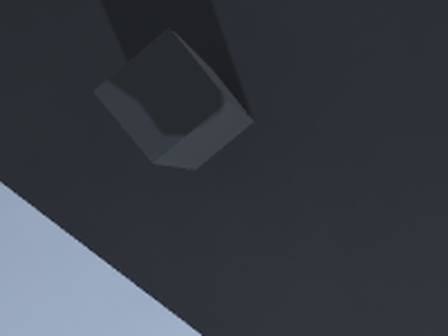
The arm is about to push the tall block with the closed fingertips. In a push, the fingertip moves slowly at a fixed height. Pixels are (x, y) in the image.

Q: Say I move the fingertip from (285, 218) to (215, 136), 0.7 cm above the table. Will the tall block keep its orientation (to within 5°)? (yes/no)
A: yes
